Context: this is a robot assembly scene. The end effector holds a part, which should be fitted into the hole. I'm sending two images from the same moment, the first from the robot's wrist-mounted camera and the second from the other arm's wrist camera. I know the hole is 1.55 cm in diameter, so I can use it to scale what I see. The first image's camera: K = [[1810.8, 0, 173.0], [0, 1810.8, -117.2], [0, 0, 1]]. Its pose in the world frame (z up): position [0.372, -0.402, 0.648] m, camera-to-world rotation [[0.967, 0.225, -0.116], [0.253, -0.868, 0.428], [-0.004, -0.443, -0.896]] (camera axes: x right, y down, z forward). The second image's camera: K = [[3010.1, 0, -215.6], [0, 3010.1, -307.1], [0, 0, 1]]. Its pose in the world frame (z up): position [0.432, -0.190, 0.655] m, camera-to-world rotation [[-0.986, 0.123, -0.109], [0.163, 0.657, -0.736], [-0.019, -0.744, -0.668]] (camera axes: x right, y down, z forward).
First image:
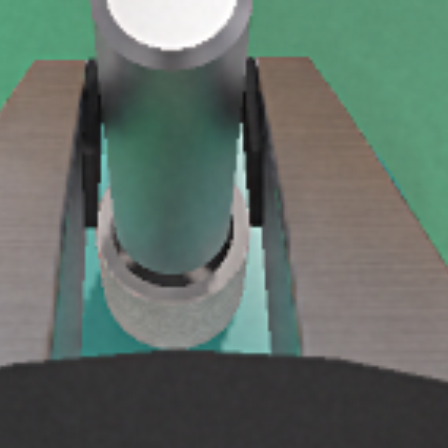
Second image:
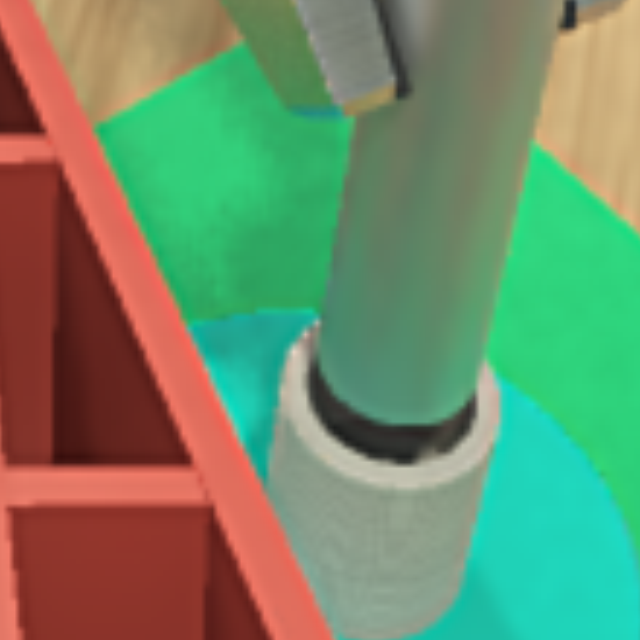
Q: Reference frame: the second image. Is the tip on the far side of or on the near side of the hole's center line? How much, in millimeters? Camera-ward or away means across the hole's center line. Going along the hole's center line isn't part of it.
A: far side, 0.1 mm
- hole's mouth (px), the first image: (172, 226)
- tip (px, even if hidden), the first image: (172, 219)
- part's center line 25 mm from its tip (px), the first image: (172, 156)
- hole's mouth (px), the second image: (391, 391)
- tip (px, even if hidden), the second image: (396, 366)
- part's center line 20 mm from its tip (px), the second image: (423, 229)
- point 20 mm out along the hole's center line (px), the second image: (418, 255)
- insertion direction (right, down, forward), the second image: [0.02, 0.74, 0.67]
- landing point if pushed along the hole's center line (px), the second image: (391, 390)
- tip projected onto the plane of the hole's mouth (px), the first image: (172, 227)
